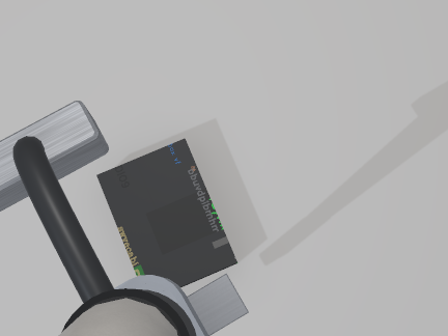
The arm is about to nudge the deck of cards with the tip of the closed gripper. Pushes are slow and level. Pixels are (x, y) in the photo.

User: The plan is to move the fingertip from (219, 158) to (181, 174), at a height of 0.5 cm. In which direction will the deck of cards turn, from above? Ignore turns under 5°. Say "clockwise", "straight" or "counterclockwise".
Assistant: counterclockwise
